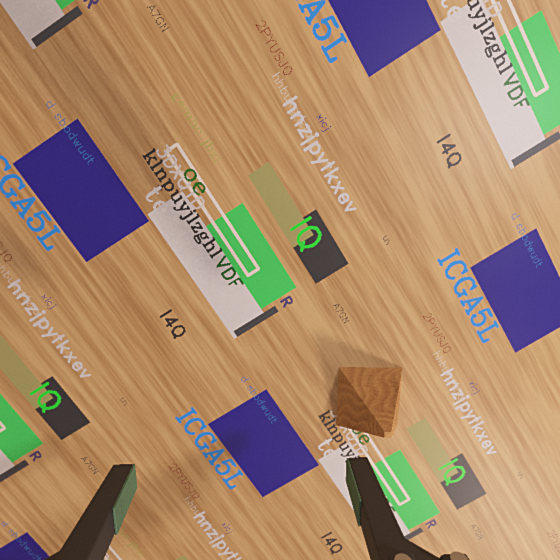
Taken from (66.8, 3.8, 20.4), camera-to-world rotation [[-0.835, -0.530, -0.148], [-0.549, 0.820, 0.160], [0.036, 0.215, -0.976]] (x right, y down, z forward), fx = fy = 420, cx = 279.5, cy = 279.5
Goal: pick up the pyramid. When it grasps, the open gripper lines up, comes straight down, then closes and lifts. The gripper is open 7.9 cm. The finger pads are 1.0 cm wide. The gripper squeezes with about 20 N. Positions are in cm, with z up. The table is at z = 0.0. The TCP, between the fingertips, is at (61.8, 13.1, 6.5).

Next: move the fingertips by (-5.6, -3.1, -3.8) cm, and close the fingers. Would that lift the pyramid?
Yes.

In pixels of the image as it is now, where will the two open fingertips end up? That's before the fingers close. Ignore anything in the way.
(298, 427) and (463, 423)

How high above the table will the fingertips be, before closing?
2.7 cm

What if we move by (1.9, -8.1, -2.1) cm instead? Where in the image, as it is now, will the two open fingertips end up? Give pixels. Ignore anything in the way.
(212, 260) and (414, 258)

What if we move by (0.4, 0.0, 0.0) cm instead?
(126, 470) and (337, 464)
